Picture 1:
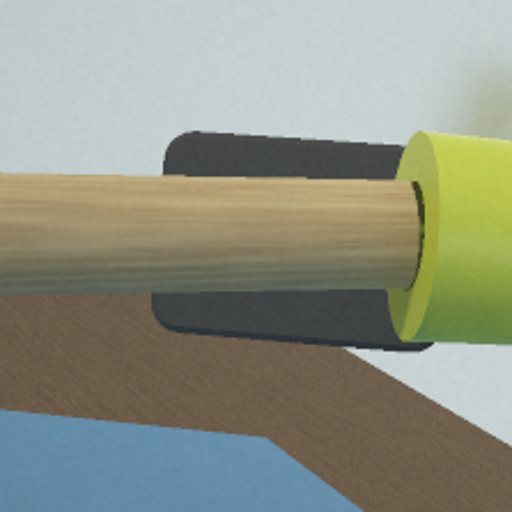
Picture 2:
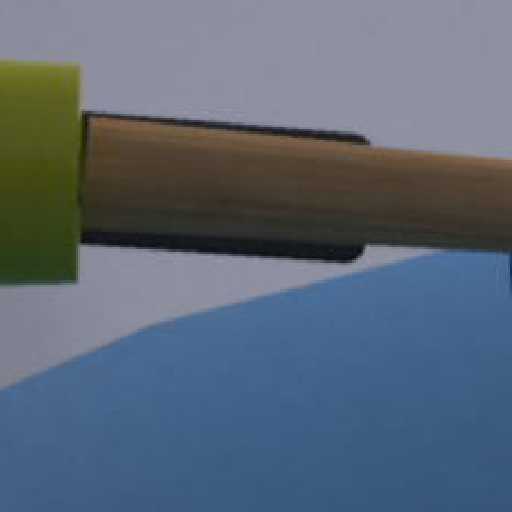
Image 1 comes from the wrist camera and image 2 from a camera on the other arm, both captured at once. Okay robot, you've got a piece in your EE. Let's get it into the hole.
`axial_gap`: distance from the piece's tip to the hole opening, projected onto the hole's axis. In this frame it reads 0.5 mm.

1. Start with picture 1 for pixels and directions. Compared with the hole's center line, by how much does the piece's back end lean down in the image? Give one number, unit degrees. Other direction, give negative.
4
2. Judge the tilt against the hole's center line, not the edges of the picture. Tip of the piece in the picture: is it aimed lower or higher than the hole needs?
higher
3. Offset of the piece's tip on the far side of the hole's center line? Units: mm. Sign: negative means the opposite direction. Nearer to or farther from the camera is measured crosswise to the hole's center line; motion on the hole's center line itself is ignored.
0
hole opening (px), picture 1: (410, 236)
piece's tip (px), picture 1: (405, 234)
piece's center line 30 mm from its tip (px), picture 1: (73, 234)
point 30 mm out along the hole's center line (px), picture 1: (80, 211)
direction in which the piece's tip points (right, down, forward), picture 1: [0.96, 0.00, 0.28]
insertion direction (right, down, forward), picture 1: [0.96, 0.07, 0.28]
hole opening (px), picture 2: (79, 173)
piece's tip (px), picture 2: (84, 172)
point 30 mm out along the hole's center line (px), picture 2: (381, 177)
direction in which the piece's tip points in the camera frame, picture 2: [-0.93, -0.09, -0.35]
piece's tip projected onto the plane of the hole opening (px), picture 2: (79, 172)
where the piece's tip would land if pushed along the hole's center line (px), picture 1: (410, 234)
